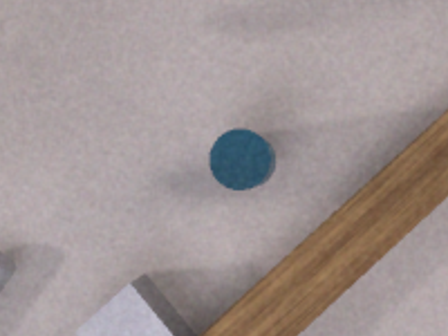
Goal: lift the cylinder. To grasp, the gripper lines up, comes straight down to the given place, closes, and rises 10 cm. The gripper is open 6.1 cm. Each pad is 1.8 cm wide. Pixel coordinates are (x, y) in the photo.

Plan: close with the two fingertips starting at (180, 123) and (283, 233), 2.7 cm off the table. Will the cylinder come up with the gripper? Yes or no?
Yes
